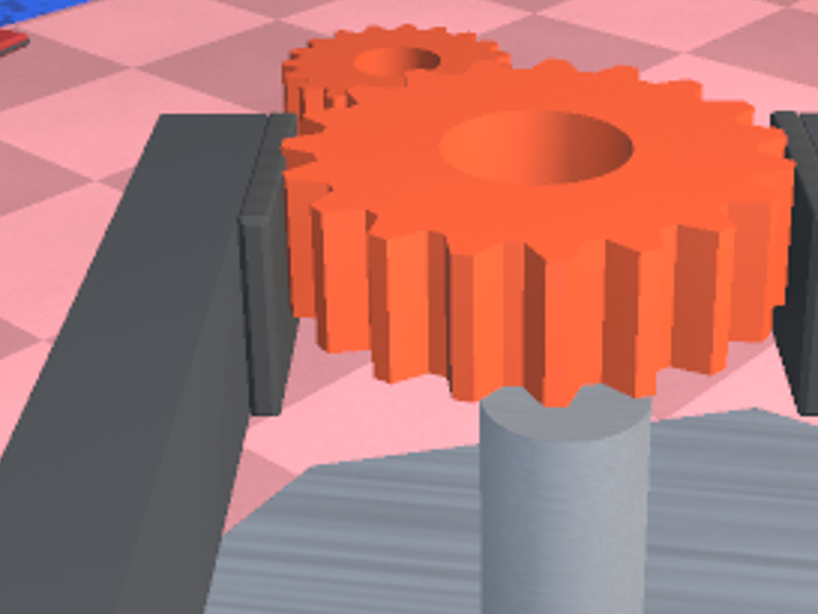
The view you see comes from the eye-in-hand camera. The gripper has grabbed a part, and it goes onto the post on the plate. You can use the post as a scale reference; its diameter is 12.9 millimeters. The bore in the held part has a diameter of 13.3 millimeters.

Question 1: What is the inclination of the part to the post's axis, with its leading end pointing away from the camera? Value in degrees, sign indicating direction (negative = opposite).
0

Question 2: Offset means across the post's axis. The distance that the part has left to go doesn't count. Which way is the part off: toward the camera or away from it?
Toward the camera, 3 mm.

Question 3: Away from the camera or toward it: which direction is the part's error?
Toward the camera.
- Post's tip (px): [565, 395]
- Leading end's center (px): [534, 277]
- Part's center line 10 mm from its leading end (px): [536, 148]
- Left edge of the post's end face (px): [480, 394]
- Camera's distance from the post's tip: 13.1 cm
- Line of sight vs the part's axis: 63 degrees
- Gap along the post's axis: 11 mm
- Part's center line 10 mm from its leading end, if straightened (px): [536, 148]
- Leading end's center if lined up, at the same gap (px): [568, 261]
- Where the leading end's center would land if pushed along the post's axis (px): [533, 413]
